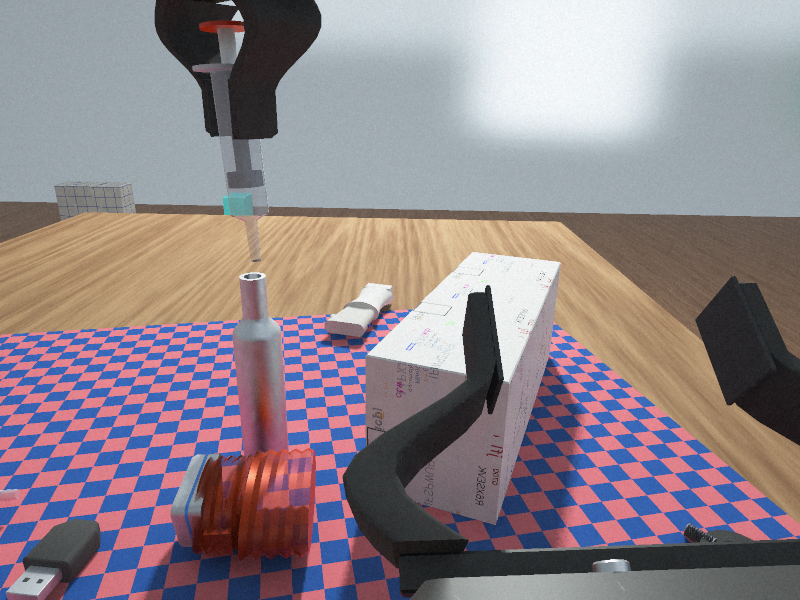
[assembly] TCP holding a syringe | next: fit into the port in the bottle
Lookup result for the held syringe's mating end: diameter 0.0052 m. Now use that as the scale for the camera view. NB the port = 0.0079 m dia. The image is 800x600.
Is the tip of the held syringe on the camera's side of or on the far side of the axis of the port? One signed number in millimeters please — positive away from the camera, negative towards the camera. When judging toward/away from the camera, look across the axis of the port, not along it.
-3.5
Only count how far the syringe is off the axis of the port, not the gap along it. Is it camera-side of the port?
Yes.
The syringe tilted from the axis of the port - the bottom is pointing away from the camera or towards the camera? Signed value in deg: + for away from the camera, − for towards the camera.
-3.2
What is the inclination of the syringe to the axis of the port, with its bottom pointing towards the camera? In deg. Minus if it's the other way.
3.2
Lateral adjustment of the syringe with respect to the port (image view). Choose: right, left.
Left
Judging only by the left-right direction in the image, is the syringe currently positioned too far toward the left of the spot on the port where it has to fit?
No
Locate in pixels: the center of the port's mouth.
[252, 276]
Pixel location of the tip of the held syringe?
[256, 260]
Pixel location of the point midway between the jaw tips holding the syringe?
[241, 137]
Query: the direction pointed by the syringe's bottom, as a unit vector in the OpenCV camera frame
[0.05, 0.95, 0.31]
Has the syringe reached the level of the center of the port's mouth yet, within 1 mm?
no
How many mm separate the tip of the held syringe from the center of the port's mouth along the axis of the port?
8.1 mm
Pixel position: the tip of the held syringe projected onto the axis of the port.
[251, 258]
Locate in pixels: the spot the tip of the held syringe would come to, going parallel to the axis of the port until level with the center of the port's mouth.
[257, 278]
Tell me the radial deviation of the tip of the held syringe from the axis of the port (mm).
4.0 mm
